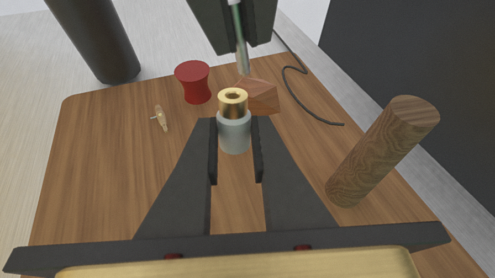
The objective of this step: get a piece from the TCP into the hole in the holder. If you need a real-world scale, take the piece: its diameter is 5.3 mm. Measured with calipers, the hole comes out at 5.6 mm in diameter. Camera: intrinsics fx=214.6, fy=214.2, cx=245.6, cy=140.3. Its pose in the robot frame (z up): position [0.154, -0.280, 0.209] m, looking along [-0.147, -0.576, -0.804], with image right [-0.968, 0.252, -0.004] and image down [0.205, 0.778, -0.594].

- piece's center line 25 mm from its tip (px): x=234, y=10
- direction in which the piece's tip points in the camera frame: [0.15, 0.69, 0.71]

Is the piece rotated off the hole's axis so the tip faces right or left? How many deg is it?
right, 9.0°

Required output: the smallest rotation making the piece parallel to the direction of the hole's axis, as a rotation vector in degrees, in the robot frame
[1, -9, -2]

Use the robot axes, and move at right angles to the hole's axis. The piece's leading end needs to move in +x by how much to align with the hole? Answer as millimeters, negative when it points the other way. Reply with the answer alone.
7.0

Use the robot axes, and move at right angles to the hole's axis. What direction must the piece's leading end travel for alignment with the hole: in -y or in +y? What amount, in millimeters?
+y, 6.2 mm

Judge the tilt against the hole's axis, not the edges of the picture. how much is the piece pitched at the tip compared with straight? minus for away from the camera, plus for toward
-2.5°

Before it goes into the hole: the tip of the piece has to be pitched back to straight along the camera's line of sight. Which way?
Toward the lens

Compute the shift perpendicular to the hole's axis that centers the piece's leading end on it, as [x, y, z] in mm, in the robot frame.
[7.0, 6.2, 1.5]
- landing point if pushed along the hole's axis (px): x=245, y=85

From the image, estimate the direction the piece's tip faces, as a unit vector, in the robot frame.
[-0.11, 0.17, -0.98]
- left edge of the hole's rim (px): x=226, y=95
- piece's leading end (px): x=245, y=75
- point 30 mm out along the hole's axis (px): x=229, y=13

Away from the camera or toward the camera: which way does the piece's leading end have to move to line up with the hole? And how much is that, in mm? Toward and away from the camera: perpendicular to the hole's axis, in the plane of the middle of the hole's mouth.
toward, 7.7 mm
